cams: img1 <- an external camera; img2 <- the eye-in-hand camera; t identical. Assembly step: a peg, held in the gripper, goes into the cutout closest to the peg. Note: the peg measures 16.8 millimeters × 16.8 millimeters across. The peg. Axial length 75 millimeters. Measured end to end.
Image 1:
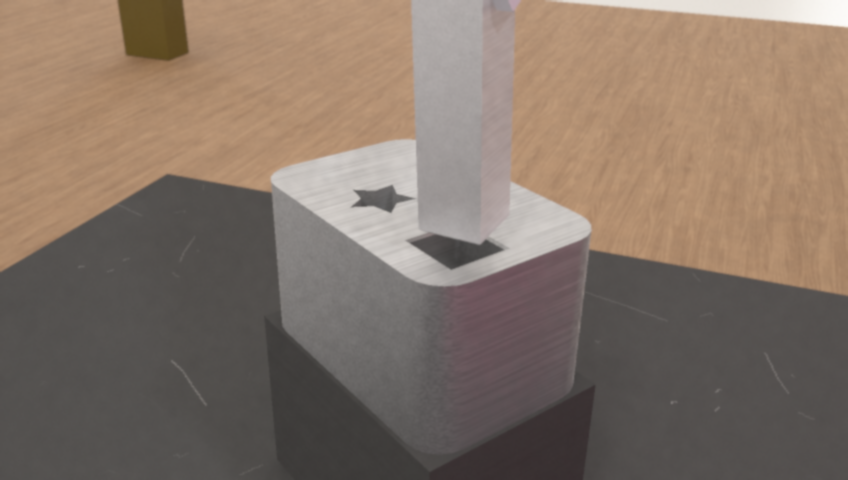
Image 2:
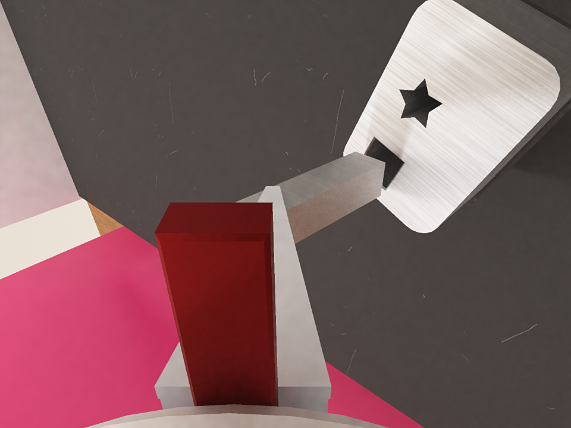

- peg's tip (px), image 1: (464,224)
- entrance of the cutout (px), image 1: (456,244)
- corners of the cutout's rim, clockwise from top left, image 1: (408,240), (461,222), (506,248), (451,268)
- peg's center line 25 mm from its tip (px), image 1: (464,129)
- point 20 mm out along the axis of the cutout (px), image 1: (459,171)
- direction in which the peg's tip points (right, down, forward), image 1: [0.02, 0.87, 0.48]
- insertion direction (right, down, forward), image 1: [-0.01, 0.89, 0.46]
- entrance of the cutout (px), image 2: (379,164)
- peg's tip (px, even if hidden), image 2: (368,173)
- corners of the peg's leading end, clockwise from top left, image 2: (357,152), (385,162), (380,193), (354,182)
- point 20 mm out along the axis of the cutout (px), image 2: (354,178)
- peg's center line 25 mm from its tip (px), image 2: (332,190)
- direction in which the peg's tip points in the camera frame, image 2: [0.73, -0.36, 0.58]
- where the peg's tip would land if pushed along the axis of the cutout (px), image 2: (377,168)
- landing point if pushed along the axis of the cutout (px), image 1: (463,248)
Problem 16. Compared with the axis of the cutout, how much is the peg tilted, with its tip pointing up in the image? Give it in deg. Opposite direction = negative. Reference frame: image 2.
-2.4
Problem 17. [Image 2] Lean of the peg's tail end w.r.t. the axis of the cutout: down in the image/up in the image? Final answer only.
up
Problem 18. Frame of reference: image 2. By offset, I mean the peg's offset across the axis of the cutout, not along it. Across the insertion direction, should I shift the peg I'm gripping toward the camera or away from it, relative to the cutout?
I should shift it toward the camera.
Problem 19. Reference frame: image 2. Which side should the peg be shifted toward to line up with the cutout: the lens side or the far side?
the lens side
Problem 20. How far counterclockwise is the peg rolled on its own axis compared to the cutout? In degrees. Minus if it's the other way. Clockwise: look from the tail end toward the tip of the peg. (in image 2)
24.0
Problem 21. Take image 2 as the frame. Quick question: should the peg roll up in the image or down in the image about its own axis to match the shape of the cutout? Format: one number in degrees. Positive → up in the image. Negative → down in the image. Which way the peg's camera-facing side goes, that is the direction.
-24.0
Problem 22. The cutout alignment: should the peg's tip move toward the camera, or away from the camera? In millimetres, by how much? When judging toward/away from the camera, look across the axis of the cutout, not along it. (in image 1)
away, 2 mm
